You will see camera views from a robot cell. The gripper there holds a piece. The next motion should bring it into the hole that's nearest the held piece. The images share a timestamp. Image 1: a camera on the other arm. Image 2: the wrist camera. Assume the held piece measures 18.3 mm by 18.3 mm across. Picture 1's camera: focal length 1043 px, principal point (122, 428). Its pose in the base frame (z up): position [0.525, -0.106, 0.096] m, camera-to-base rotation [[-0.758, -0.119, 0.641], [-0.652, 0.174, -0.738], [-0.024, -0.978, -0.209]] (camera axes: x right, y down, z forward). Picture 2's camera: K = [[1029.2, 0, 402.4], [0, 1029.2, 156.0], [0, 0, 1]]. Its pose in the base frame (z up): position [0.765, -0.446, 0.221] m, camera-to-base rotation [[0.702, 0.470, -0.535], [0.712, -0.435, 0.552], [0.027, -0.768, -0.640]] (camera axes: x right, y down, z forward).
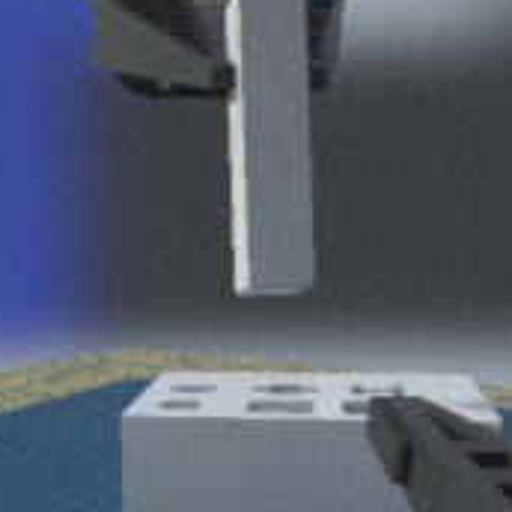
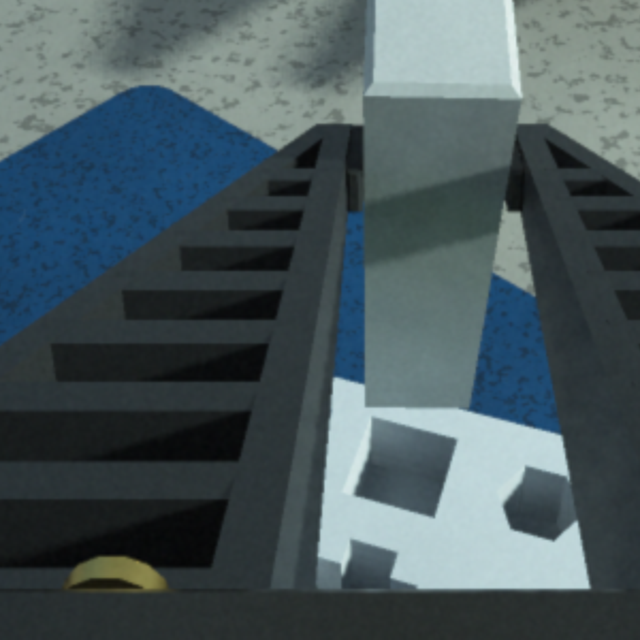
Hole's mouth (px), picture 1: (280, 406)
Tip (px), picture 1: (274, 291)
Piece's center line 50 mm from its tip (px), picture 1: (268, 113)
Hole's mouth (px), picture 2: (401, 465)
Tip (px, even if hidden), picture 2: (416, 364)
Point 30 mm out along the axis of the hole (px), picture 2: (405, 371)
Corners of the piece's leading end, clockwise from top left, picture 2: (373, 325), (459, 326), (461, 405), (372, 404)
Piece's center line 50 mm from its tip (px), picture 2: (429, 200)
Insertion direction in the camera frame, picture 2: [-0.03, 0.77, 0.64]
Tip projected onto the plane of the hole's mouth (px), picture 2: (410, 467)
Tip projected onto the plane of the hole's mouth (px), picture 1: (273, 406)
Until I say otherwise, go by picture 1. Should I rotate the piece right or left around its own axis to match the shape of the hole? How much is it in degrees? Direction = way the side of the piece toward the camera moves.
Left, 16 degrees
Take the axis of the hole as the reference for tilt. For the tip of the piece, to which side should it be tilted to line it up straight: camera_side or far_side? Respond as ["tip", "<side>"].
["tip", "far_side"]
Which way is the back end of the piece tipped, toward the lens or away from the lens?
Away from the lens
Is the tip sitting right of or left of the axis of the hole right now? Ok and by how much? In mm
Left, 2.0 mm
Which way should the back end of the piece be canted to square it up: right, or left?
It should be canted right.
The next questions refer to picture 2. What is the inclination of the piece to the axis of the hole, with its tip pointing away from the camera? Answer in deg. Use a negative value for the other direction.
+11
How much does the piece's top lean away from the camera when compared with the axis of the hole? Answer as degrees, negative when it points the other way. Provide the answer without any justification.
-11
